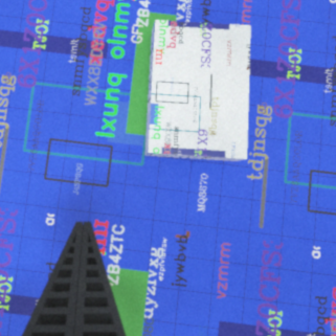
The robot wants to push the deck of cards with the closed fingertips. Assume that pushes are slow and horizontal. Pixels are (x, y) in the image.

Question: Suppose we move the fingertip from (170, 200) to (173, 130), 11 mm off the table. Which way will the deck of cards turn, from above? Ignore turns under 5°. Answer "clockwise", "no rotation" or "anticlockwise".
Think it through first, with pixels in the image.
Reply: In the image, it goes mostly up.
The center of mass is at (196, 91).
The push's line passes left of the center of mass.
Pushing up, left of the center of mass, turns it clockwise.
Answer: clockwise
